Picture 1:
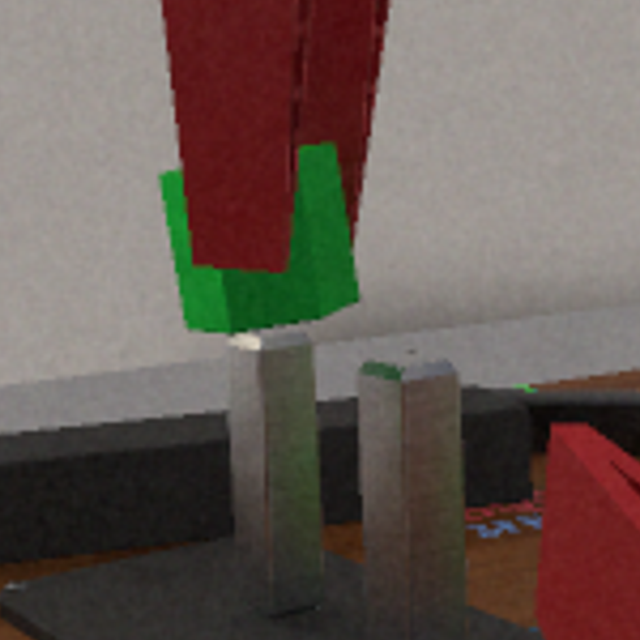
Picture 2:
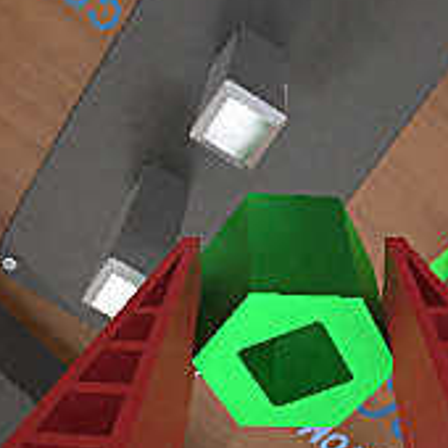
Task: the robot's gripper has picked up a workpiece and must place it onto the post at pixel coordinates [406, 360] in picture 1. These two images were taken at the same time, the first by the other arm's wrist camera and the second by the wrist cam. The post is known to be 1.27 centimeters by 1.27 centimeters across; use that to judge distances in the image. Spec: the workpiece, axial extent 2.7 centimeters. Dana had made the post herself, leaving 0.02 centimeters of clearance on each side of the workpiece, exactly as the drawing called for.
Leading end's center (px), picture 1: (273, 315)
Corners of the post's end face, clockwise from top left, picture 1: (362, 360), (411, 352), (451, 359), (401, 368)
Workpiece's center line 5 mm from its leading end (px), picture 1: (268, 286)
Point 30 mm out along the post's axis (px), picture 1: (399, 182)
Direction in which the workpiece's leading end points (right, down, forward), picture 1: [0.18, 0.98, 0.09]
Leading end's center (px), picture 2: (287, 258)
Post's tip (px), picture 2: (237, 130)
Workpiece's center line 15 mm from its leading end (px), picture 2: (291, 313)
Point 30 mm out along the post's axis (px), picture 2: (226, 202)
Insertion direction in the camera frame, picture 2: [-0.01, -0.36, 0.93]
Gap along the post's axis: 8.6 mm
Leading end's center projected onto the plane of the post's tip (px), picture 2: (286, 236)
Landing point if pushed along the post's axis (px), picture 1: (275, 365)
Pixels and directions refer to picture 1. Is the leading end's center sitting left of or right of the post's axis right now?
Left
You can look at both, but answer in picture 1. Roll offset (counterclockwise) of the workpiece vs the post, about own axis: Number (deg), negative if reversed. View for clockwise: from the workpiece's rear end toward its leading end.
-31
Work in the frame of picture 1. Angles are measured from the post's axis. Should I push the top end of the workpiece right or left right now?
Right
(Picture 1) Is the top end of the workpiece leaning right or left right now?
Left
